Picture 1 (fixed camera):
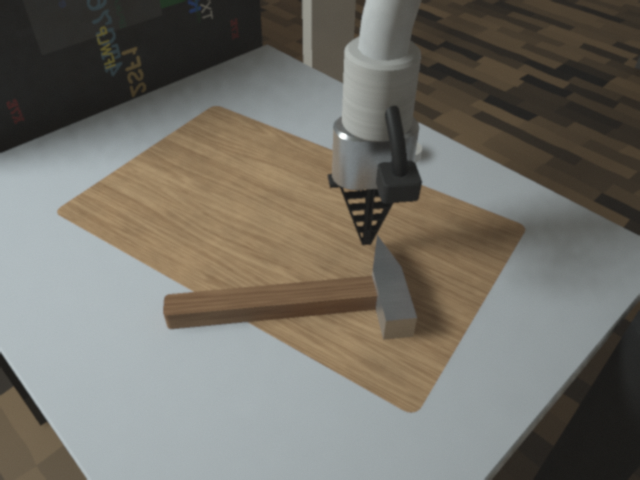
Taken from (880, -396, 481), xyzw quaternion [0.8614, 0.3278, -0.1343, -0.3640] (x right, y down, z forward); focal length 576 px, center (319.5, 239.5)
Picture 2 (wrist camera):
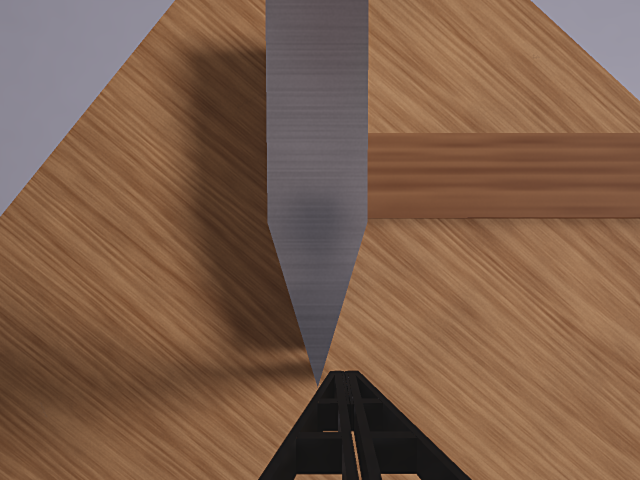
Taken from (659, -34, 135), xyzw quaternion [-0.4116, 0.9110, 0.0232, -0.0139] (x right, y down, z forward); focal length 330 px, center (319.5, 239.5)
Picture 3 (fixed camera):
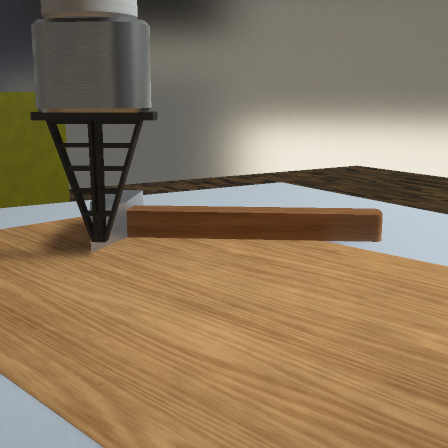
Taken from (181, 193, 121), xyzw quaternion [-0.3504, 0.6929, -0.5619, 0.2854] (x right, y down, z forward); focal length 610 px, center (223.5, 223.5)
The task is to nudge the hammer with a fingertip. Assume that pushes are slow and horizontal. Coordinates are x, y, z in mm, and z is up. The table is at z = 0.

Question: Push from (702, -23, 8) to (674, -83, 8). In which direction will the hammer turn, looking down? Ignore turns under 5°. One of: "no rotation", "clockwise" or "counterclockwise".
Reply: clockwise
